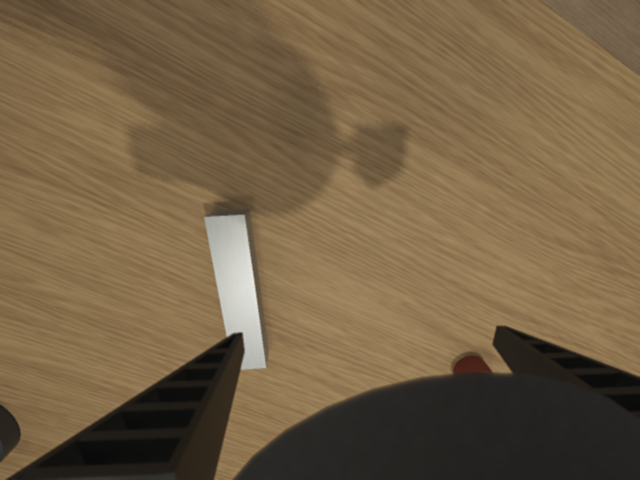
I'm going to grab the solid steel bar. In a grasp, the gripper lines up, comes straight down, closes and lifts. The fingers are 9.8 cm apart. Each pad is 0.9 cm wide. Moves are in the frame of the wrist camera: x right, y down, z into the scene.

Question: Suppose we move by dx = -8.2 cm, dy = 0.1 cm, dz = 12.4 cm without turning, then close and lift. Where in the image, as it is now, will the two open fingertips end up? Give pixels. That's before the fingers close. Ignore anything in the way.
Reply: (184, 288) and (303, 286)

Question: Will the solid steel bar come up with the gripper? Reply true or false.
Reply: true

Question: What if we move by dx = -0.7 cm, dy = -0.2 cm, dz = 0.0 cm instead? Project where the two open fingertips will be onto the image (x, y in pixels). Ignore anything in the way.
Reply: (225, 337) and (475, 330)

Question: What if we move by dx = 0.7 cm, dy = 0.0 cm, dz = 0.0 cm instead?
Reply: (262, 341) and (512, 335)

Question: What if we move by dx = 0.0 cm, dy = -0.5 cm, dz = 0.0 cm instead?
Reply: (244, 329) and (494, 323)

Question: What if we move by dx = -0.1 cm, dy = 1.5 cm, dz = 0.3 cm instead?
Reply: (242, 376) and (485, 369)

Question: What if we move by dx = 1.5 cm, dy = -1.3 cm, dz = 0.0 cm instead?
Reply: (282, 308) and (531, 302)

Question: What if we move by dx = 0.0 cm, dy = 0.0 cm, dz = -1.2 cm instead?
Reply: (234, 354) and (514, 346)

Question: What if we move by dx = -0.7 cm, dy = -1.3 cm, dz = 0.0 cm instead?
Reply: (225, 309) and (475, 303)

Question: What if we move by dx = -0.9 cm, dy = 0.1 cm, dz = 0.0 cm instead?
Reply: (220, 345) and (471, 338)
